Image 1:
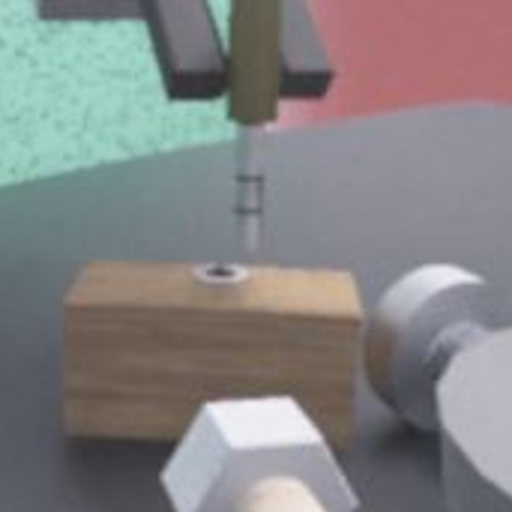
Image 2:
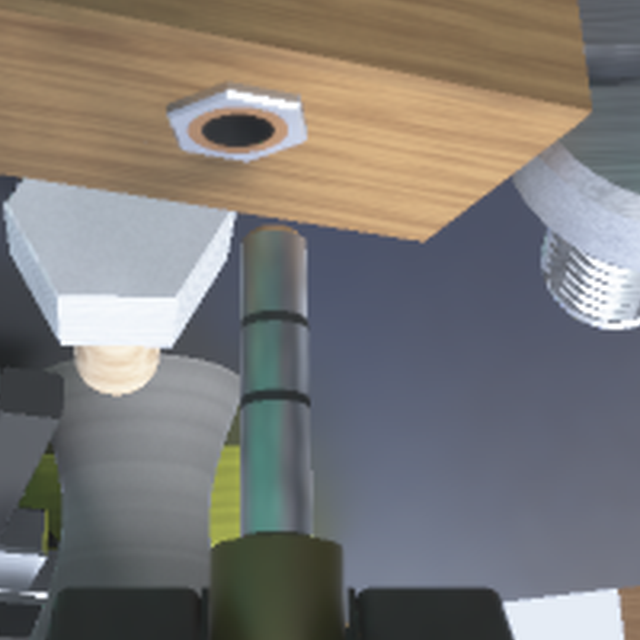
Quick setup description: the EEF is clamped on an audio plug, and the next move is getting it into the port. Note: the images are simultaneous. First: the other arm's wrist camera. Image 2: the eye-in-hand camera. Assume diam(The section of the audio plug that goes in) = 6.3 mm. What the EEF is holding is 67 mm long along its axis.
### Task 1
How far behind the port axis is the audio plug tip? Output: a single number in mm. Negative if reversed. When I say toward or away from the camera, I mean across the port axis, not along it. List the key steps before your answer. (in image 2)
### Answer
Image 2: tip at (273, 234), port at (238, 130)
Image 1: tip at (246, 249), port at (221, 272)
Let g be the gap along the axis, d the offset away from image 2's camera, and s the offset to the right in image 2
s ≈ 3.2 mm
In image 2 it looks 10.1 mm out along the axis: 0.89 g + 0.46 d - 0.01 s = 10.1
In image 1 it looks 5.7 mm out along the axis: 0.96 g - 0.25 d + 0.1 s = 5.7
Solving: g = 7.5 mm, d = 7.4 mm
=> 7.4
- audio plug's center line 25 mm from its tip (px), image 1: (250, 141)
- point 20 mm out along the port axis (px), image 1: (224, 189)
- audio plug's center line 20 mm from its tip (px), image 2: (275, 437)
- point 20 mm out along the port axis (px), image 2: (239, 330)
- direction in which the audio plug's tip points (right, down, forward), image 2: [0.00, -0.88, 0.47]
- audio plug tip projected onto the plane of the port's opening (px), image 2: (271, 164)
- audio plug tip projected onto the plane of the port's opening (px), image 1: (245, 280)

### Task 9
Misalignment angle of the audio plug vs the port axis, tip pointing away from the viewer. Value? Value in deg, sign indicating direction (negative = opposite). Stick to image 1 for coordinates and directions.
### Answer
0
